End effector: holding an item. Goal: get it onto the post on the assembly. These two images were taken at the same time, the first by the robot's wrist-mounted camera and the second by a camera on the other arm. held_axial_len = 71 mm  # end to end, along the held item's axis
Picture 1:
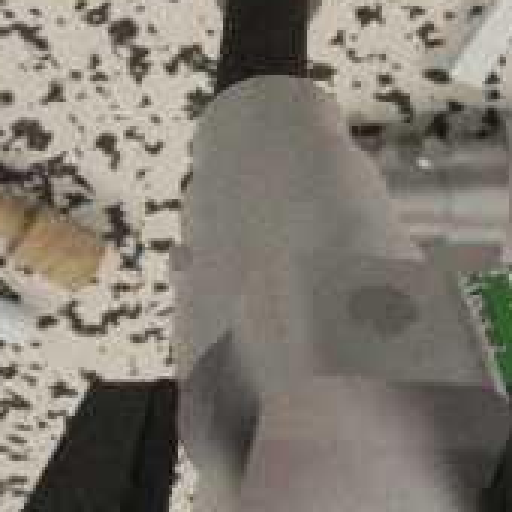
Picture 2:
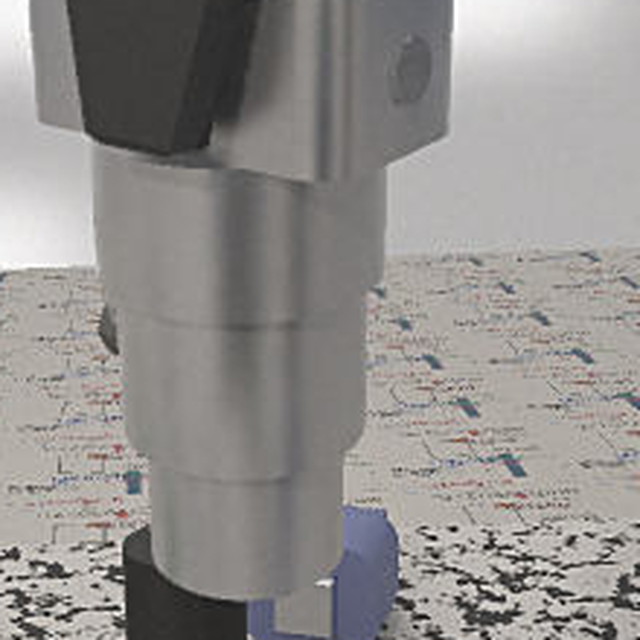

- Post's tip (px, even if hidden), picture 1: (251, 187)
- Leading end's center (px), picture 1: (270, 142)
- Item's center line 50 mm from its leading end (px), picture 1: (319, 388)
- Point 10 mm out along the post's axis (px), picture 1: (247, 231)
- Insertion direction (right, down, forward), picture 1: [0.00, -0.56, 0.83]
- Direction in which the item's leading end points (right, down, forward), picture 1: [-0.15, -0.50, 0.85]
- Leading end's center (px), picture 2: (247, 547)
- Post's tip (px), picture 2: (184, 543)
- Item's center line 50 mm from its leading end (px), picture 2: (238, 150)
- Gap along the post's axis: 2 mm
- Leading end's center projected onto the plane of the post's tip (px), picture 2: (247, 566)
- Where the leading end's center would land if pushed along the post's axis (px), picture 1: (271, 132)
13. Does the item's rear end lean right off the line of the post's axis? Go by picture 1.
Yes
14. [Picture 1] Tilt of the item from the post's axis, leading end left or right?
Left
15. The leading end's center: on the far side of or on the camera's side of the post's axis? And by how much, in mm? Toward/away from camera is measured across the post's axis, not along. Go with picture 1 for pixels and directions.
Camera's side, 11 mm
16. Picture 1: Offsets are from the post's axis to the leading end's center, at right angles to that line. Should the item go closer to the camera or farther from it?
Farther
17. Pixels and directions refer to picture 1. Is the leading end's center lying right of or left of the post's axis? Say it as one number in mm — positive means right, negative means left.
2
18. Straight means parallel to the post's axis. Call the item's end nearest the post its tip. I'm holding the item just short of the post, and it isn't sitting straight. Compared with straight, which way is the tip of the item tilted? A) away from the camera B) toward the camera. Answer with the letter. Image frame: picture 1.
A
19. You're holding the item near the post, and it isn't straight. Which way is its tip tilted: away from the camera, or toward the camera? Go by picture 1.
away
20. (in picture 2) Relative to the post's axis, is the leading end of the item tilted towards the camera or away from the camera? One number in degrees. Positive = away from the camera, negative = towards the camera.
9
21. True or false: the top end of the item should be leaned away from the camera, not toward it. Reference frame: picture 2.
True
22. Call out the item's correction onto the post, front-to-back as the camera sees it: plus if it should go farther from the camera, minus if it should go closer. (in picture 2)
+8 mm
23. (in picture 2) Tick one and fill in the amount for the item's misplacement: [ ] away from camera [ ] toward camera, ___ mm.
Toward camera, 8 mm
